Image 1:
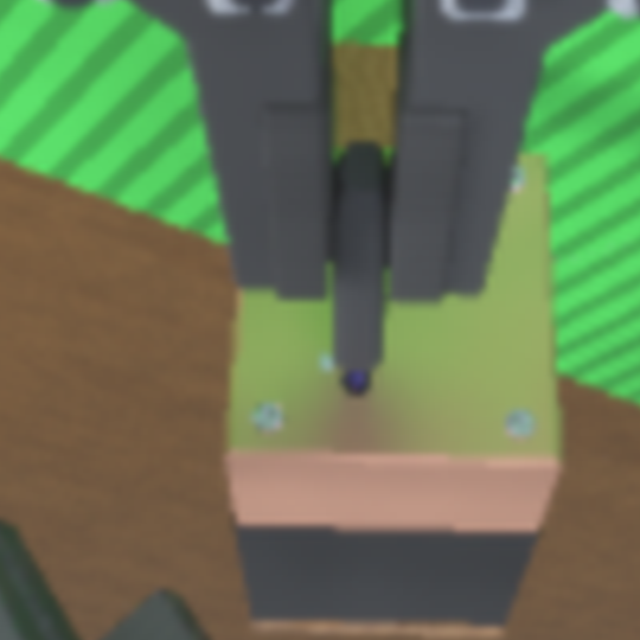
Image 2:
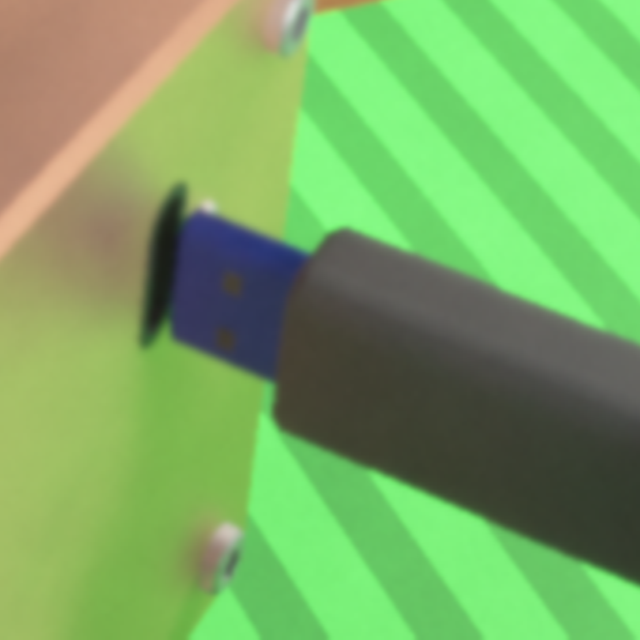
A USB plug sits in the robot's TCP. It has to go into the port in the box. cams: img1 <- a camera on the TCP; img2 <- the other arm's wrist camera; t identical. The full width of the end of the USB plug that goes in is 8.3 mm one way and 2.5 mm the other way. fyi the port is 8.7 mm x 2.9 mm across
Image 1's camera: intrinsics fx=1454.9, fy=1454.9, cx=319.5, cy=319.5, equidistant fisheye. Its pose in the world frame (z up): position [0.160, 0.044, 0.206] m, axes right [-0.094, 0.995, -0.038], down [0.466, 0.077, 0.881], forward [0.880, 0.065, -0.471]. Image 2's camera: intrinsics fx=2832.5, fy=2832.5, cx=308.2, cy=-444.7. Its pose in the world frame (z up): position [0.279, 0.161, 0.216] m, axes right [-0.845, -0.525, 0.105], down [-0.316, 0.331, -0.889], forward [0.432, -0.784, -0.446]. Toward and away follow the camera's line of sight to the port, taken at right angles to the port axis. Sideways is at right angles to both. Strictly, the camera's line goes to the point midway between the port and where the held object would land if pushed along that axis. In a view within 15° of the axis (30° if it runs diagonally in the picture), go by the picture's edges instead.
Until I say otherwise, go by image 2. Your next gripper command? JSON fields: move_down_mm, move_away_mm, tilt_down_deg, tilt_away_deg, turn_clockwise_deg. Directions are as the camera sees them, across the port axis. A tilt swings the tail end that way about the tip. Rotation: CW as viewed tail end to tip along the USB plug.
{"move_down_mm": 0.0, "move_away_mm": 0.0, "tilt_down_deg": 0, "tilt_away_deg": 0, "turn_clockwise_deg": 0}
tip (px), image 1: [357, 360]
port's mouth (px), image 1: [357, 363]
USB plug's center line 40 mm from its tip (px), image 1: [362, 199]
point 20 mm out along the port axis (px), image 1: [359, 292]
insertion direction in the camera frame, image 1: [0.01, 0.47, 0.88]
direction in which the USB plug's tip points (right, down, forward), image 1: [0.01, 0.47, 0.88]
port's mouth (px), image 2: [163, 265]
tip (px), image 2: [182, 273]
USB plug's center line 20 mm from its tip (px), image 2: [542, 424]
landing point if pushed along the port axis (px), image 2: [163, 264]
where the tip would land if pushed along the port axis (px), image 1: [357, 364]
